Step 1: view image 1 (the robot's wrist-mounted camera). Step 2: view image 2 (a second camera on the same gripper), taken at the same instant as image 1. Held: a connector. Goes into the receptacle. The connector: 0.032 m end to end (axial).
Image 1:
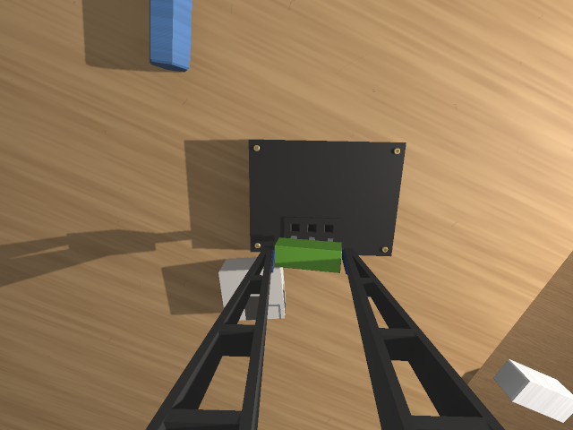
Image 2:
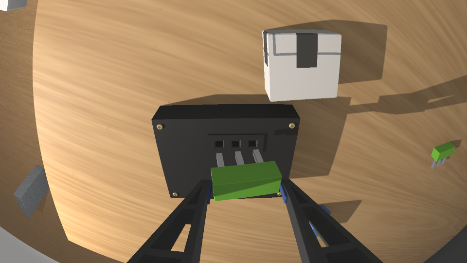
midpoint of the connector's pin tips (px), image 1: (312, 239)
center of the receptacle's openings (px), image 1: (311, 228)
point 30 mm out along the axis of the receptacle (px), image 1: (314, 243)
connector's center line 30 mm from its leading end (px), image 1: (307, 257)
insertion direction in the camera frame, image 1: [0.03, -0.26, 0.96]
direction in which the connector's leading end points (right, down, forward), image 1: [0.17, -0.25, 0.95]
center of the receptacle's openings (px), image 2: (236, 144)
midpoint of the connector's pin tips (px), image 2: (237, 153)
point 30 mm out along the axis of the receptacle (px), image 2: (237, 172)
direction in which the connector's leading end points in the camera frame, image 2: [-0.16, -0.52, 0.84]
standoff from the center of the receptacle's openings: 14.8 mm
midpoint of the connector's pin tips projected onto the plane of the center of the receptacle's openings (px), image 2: (236, 140)
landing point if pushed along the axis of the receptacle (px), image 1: (310, 232)
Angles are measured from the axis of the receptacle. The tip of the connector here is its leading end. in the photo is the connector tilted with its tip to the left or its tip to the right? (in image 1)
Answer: right
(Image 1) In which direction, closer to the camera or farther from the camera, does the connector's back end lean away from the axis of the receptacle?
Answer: closer
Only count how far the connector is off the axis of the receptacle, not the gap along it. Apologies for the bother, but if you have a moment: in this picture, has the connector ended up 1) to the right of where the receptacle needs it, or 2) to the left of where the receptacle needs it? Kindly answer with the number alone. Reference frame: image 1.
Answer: 2
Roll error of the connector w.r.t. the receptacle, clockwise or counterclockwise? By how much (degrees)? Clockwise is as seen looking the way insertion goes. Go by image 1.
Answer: 0°
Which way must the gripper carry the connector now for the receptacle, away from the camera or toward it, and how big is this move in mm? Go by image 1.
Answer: Toward the camera, 2.8 mm.
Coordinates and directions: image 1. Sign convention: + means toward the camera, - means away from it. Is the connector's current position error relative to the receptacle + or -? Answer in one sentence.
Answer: The error is -.
